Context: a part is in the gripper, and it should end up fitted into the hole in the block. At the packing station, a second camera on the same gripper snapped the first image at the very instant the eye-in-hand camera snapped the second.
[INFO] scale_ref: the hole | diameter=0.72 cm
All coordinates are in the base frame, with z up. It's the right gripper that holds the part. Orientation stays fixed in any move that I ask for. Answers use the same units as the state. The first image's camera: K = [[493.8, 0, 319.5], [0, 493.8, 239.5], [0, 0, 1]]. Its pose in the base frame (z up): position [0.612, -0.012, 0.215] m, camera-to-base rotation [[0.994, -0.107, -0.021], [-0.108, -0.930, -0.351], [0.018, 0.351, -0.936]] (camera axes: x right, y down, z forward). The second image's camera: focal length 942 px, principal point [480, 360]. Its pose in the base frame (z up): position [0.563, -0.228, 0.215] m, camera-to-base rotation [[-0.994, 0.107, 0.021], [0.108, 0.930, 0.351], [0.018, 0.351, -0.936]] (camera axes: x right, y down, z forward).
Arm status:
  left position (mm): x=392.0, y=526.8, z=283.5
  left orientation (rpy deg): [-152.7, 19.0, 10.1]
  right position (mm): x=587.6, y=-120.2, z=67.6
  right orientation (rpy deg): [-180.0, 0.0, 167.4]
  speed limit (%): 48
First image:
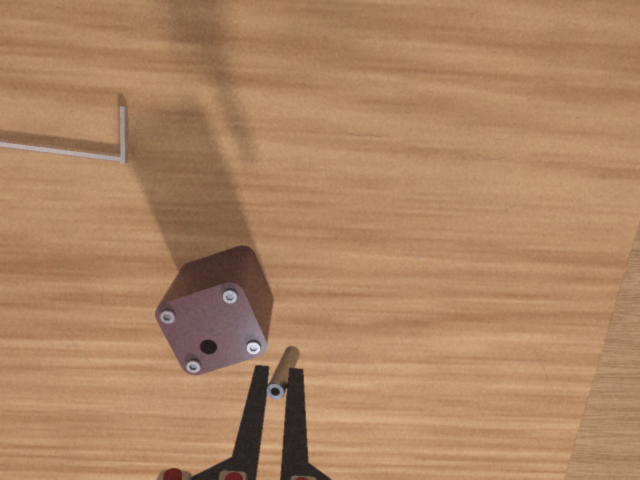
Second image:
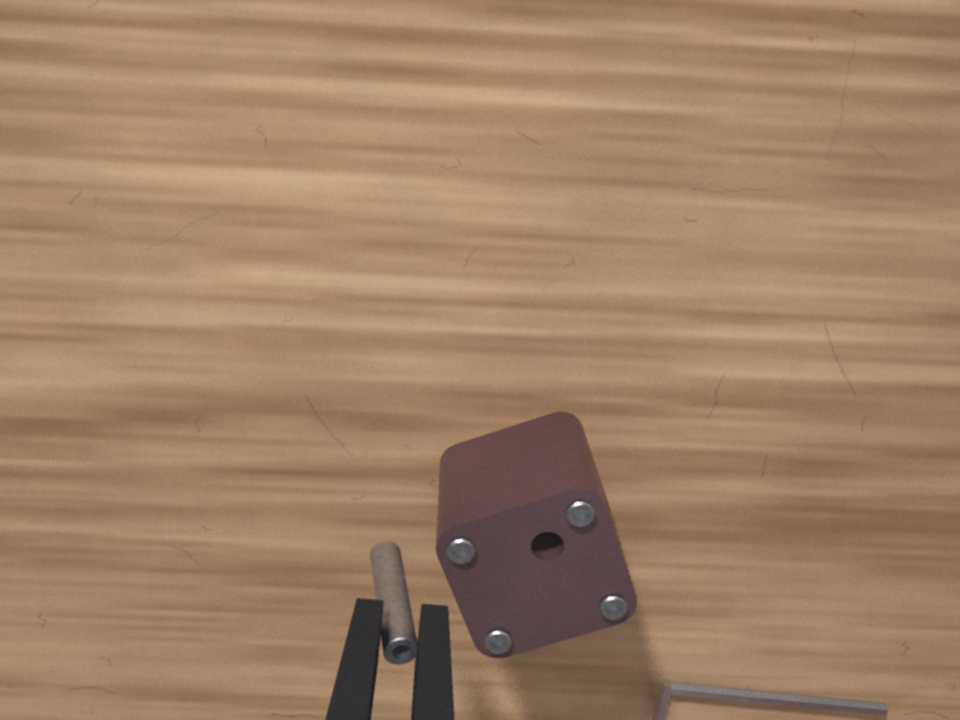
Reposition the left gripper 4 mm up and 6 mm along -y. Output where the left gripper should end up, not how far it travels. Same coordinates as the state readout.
x=392.0, y=520.8, z=287.5
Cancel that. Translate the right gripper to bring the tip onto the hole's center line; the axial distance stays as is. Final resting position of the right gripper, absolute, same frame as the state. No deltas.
x=553.5, y=-115.6, z=67.6
